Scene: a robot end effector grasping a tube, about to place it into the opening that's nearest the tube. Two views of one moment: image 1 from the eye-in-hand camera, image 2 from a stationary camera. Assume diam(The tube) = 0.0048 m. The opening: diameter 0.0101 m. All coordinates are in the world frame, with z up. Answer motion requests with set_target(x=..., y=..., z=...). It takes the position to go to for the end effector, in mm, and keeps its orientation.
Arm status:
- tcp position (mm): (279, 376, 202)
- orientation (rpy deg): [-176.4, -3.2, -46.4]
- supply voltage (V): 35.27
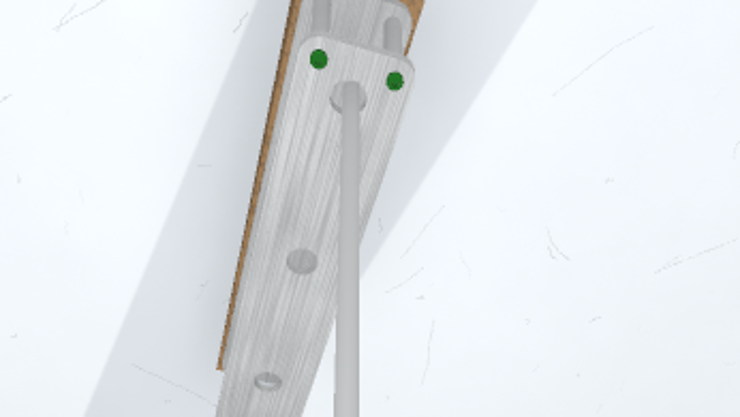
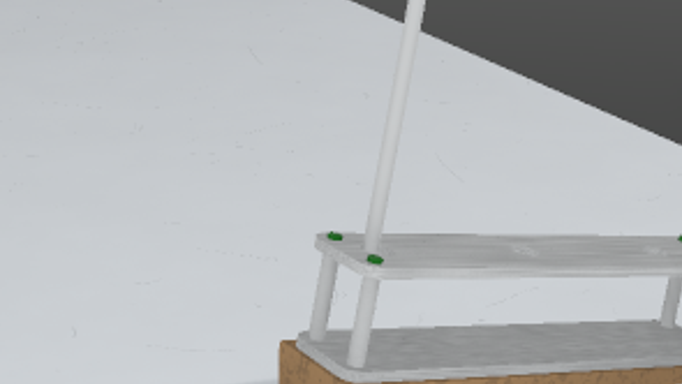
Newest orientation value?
[-176.4, -3.2, -46.4]
